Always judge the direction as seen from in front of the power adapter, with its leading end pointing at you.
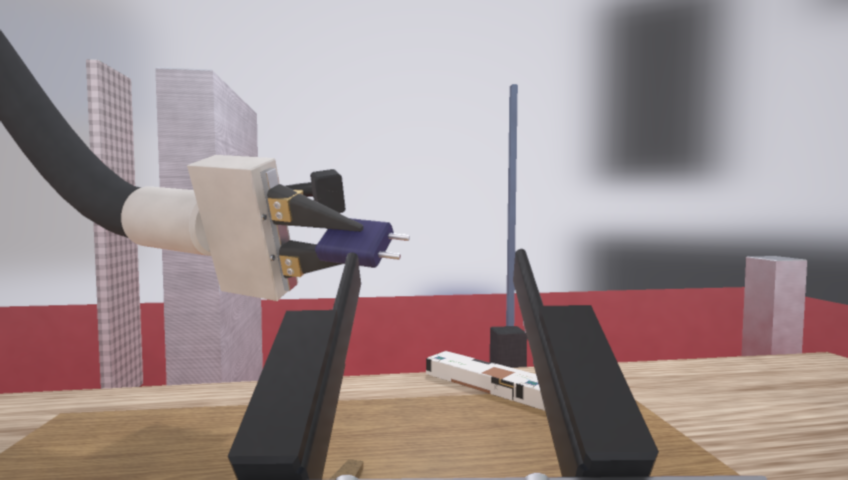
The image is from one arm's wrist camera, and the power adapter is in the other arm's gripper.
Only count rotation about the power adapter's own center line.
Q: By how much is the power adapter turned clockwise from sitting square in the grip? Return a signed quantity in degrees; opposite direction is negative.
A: -18.4
